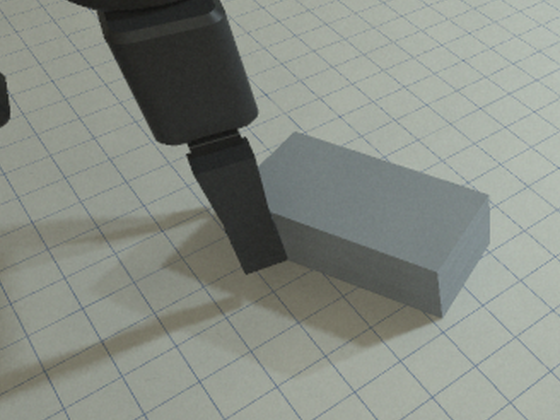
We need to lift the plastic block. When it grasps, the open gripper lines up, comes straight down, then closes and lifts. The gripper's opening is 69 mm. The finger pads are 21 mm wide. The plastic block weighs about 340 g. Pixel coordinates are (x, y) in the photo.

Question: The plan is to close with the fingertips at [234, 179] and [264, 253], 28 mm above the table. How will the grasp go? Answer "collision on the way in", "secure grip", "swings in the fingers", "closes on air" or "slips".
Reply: slips
